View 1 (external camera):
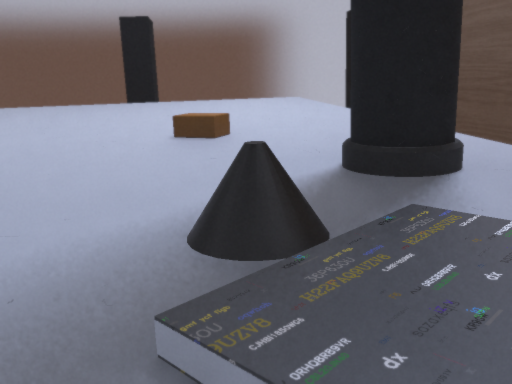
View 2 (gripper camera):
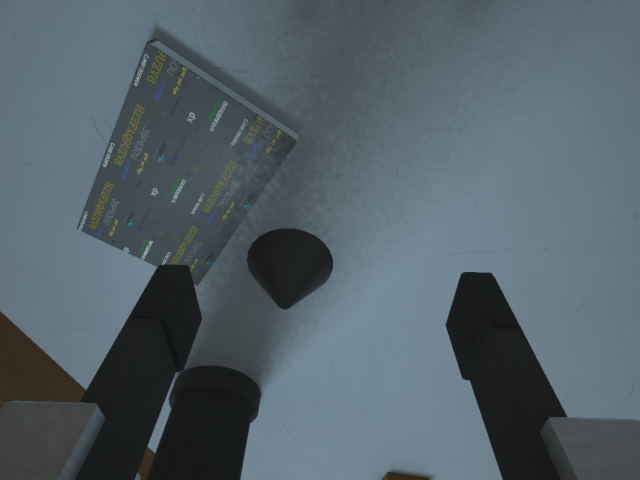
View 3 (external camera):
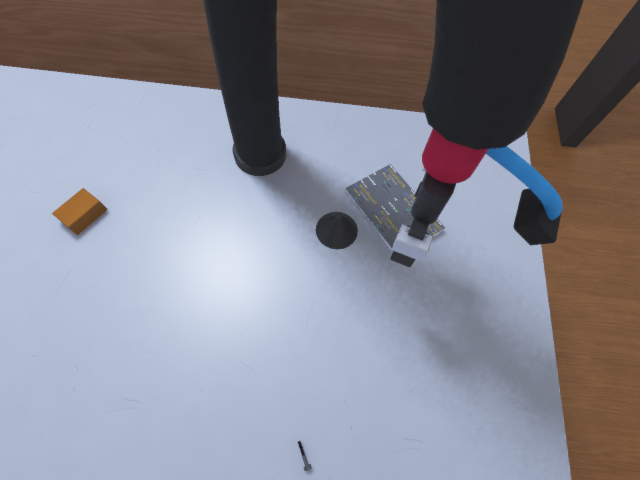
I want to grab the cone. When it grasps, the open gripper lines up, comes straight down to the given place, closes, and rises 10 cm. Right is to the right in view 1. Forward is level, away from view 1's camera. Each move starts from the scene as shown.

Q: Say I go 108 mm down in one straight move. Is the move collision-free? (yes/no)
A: yes

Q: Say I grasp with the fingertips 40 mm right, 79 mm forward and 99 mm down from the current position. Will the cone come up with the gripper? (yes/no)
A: no

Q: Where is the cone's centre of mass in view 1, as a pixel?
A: (257, 208)

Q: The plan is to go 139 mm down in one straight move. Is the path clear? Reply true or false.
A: false

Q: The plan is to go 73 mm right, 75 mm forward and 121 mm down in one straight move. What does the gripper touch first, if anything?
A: The cone
